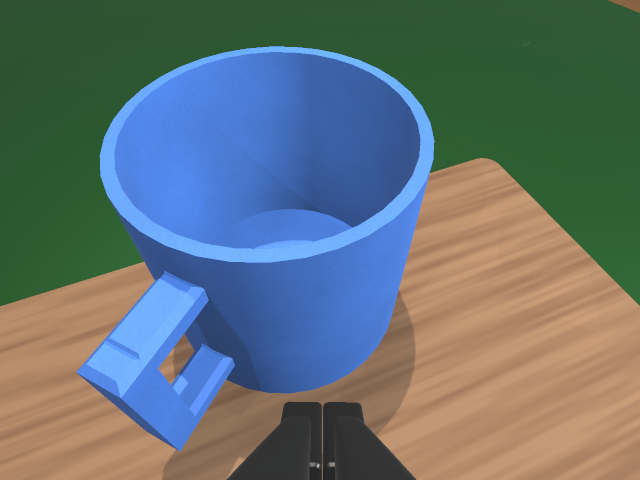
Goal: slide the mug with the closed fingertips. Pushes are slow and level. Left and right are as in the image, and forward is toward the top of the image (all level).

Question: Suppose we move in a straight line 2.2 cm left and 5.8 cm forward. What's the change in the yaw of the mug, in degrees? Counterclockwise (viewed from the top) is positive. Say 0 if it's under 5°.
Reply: -10

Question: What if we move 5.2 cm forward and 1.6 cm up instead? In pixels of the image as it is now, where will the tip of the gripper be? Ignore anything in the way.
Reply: [321, 231]

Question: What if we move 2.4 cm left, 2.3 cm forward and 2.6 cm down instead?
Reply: [250, 380]

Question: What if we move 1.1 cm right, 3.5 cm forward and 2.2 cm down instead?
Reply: [353, 341]

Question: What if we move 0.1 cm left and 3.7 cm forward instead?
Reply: [318, 304]

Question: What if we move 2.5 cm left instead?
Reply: [223, 435]

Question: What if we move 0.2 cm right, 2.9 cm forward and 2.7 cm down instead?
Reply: [329, 364]

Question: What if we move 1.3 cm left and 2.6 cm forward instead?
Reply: [278, 337]
